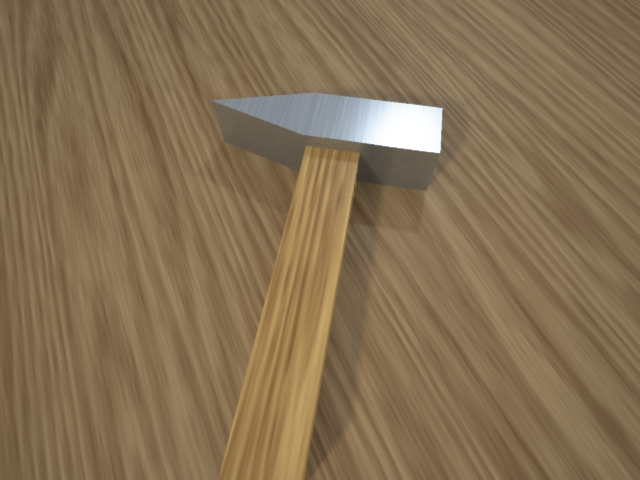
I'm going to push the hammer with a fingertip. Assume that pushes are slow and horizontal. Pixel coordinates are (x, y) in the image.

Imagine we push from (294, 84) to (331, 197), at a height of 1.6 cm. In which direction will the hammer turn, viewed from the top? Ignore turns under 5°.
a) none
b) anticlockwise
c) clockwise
b
